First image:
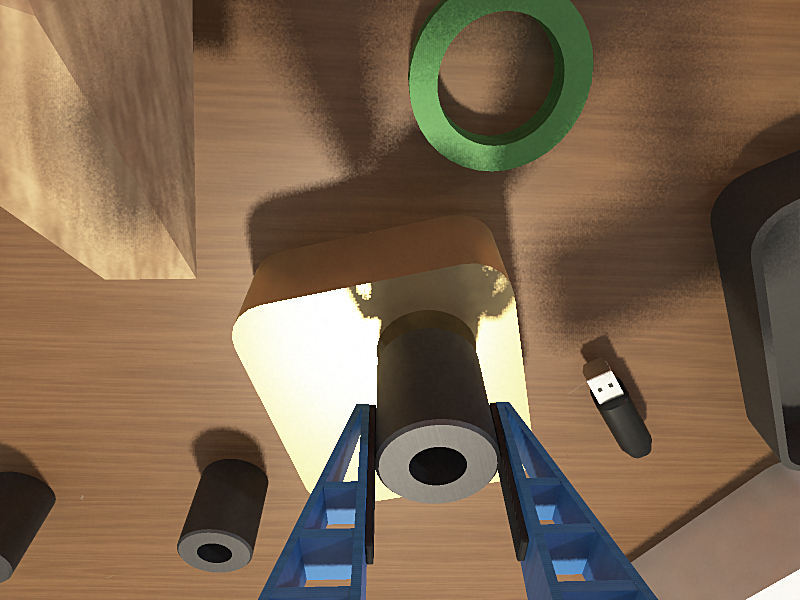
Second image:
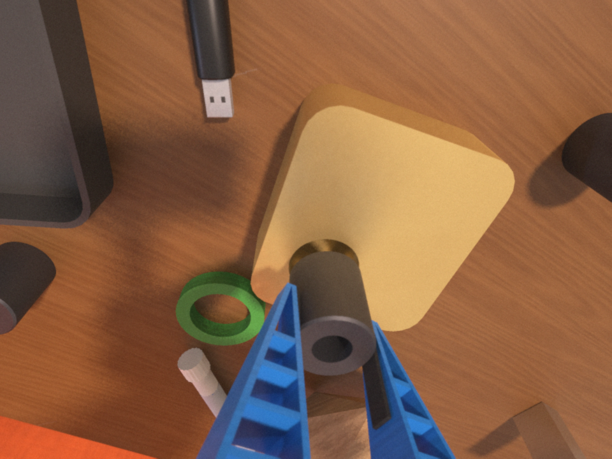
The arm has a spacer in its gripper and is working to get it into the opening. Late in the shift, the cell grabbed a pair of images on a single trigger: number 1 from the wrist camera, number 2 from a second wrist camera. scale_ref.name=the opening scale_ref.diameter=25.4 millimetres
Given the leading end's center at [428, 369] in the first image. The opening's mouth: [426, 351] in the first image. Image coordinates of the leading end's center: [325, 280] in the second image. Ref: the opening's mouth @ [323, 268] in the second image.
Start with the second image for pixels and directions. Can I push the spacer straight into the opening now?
Yes. It's lined up and straight, so slide it straight in.
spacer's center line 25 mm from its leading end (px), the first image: [436, 450]
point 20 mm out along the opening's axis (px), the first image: [432, 408]
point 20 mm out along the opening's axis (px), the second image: [327, 308]
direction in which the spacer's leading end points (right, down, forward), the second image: [-0.02, -0.55, 0.83]
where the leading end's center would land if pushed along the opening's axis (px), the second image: [324, 267]
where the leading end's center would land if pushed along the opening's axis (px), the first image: [426, 351]
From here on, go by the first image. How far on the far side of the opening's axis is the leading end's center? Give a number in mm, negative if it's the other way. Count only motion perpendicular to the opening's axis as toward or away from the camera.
0.2
